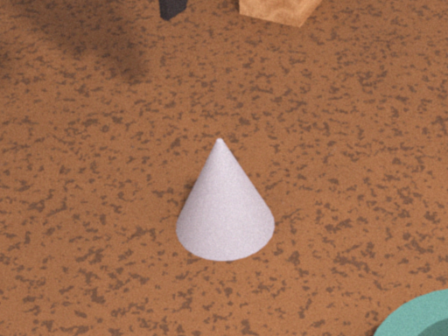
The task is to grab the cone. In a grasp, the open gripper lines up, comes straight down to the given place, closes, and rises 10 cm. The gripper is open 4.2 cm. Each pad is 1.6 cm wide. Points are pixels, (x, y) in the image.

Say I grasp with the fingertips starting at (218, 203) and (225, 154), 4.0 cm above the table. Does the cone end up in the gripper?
Yes
